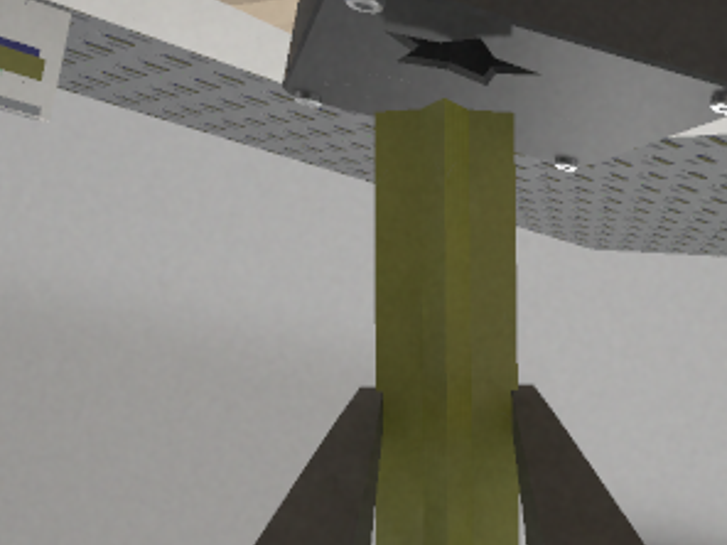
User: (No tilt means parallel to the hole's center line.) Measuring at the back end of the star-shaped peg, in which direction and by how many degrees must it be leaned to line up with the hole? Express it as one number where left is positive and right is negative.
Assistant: +11°

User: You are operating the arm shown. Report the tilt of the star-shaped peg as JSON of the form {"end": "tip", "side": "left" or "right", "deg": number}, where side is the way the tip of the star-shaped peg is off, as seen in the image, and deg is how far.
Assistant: {"end": "tip", "side": "left", "deg": 11}

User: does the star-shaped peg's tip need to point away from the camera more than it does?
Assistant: no

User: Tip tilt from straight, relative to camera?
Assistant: 3° away from the camera.
